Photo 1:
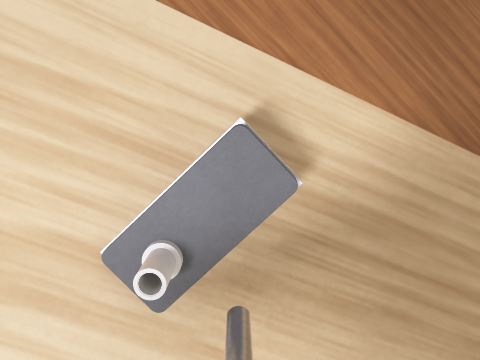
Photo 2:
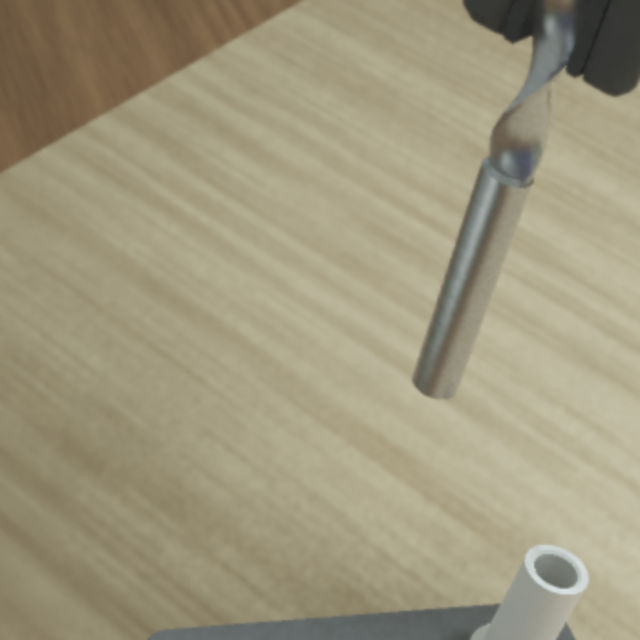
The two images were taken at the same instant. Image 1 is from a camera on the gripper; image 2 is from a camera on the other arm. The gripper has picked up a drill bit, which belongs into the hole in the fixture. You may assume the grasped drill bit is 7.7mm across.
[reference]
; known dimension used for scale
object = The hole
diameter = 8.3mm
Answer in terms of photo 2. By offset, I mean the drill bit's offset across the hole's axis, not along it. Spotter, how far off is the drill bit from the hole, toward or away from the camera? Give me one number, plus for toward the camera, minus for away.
-5.4 mm
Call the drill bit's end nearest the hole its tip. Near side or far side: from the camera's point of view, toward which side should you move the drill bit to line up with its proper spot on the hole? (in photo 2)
Near side
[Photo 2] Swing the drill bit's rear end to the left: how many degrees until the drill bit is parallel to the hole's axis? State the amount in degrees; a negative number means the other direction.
-2
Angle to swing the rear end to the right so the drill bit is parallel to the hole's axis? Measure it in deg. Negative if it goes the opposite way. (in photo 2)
2
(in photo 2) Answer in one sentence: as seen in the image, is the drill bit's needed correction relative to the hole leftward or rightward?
Its needed correction is rightward.
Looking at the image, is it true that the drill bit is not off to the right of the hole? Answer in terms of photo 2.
Yes
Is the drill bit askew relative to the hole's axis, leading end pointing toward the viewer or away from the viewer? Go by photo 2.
Away
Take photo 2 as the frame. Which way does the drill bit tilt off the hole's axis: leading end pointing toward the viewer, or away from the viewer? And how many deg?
3 degrees away
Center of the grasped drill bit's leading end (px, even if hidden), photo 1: (238, 316)
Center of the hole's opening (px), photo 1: (149, 284)
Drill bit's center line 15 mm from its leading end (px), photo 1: (238, 336)
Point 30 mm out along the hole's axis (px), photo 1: (130, 321)
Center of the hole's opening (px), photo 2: (557, 569)
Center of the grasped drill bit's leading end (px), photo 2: (433, 387)
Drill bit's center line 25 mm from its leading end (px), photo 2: (477, 261)
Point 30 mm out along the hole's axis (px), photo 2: (626, 443)
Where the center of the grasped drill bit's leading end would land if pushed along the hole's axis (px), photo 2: (399, 473)
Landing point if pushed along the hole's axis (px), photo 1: (240, 292)
